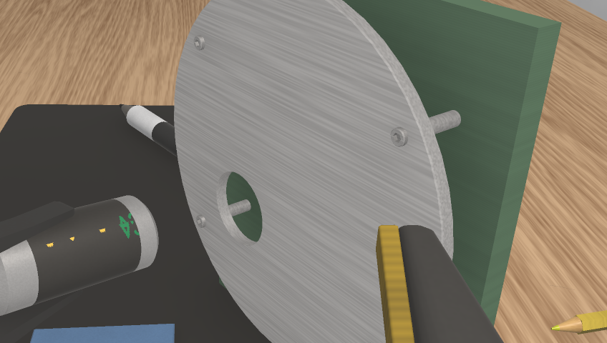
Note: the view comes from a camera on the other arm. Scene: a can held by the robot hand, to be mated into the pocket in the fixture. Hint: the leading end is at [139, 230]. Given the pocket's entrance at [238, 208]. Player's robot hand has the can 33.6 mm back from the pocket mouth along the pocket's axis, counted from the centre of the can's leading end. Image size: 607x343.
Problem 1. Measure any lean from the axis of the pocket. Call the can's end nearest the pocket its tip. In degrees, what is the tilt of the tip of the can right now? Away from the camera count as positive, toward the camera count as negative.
+7°
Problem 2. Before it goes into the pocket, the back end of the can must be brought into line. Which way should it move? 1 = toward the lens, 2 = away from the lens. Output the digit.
2
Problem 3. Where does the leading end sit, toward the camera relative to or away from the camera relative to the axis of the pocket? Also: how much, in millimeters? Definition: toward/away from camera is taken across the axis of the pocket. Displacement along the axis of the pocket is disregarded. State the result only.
away, 14.7 mm
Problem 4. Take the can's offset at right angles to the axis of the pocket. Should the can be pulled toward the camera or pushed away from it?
pulled
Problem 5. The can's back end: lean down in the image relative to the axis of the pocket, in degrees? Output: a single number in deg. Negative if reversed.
-2
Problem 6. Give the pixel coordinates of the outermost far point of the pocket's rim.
[220, 215]
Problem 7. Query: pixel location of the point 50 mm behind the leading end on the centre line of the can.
[5, 269]
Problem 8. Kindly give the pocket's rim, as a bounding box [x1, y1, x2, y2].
[216, 171, 262, 245]
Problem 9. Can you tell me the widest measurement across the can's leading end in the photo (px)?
63 px
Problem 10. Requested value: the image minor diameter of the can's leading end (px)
33 px
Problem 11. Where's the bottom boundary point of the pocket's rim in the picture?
[251, 245]
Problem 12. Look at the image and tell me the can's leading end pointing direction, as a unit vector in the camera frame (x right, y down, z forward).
[0.69, -0.19, 0.69]
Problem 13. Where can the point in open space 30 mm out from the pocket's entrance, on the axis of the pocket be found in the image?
[169, 233]
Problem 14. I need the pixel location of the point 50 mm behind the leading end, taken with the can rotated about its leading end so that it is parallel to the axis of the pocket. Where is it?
[1, 277]
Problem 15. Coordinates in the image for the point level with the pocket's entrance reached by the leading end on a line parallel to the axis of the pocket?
[216, 204]
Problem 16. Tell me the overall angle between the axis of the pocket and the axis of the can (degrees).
8°
